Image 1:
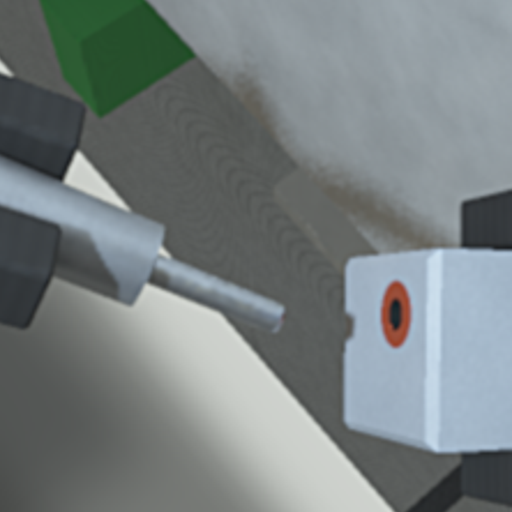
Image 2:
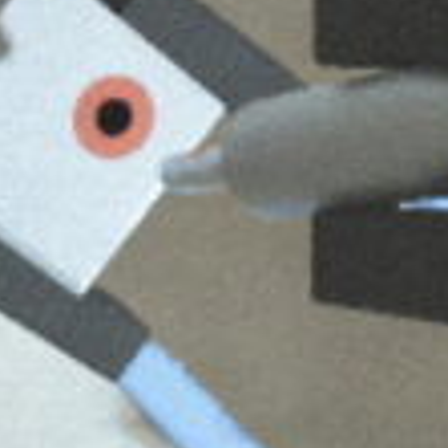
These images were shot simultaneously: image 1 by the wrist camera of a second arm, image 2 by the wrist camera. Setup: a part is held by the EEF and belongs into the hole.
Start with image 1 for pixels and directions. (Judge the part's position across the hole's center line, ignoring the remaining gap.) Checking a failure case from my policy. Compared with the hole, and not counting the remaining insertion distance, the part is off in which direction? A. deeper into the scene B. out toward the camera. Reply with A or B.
B
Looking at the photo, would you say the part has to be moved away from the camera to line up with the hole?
Yes
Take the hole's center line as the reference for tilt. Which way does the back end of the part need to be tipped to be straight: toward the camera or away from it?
The back end needs to be tipped toward the camera.
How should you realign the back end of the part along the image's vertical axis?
Tilt it down
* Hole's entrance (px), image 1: [395, 314]
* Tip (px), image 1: [279, 320]
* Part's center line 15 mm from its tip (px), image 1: [169, 275]
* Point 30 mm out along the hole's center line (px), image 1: [179, 311]
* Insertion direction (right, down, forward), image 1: [0.90, -0.01, 0.43]
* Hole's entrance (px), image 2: [114, 117]
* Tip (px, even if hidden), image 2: [173, 174]
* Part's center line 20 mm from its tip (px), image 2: [284, 156]
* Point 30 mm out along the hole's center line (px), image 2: [211, 189]
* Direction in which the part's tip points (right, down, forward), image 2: [-0.49, 0.09, 0.87]
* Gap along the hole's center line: 1.7 cm
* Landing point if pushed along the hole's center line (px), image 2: [120, 134]
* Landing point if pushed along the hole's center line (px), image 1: [401, 321]
